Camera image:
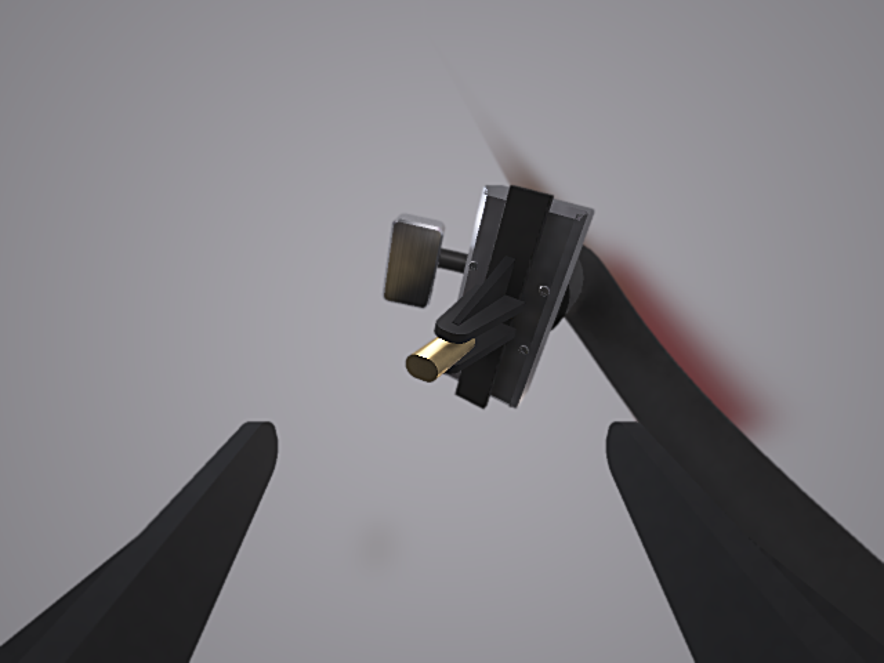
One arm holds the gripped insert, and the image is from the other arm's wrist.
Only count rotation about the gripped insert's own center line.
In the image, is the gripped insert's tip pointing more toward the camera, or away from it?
Toward
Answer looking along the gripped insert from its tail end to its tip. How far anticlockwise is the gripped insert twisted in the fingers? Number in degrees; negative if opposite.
-7
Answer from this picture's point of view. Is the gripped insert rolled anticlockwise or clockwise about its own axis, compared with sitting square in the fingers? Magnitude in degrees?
Anticlockwise, 7 degrees
